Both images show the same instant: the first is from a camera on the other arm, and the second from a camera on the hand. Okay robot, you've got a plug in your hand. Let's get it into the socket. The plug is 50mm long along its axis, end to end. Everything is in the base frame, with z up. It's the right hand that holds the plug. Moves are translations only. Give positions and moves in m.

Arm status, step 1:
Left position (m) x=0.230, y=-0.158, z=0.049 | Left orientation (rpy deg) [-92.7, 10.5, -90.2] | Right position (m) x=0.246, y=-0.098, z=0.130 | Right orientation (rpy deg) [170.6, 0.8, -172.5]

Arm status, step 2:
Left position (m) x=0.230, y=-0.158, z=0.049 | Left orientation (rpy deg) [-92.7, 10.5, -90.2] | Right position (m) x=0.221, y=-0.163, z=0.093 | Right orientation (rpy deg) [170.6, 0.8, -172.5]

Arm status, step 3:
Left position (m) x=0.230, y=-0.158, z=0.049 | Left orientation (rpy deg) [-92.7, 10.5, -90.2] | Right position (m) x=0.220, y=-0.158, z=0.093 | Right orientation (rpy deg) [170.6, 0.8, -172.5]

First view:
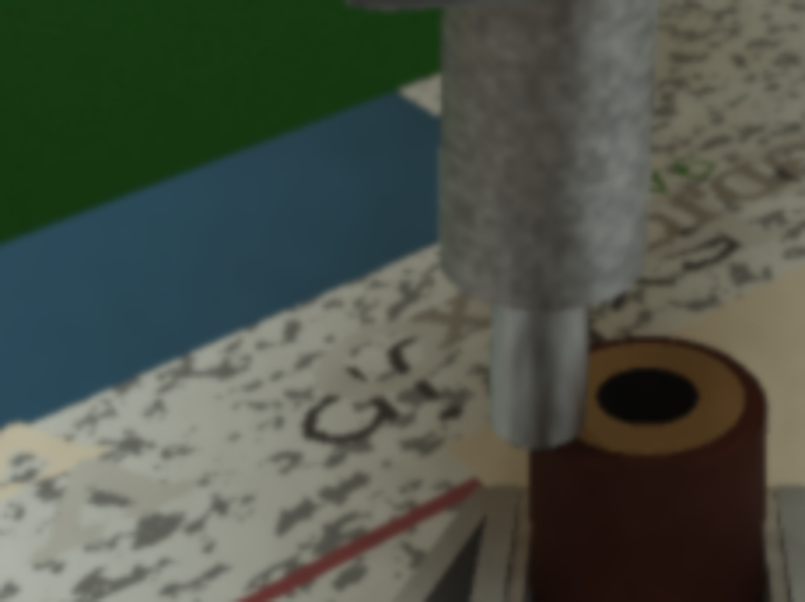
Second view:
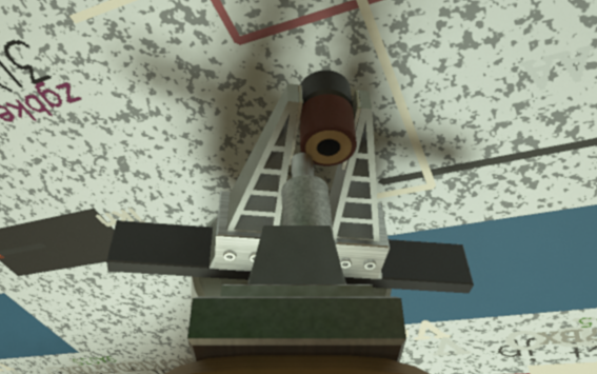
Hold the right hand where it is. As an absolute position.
x=0.220, y=-0.158, z=0.093
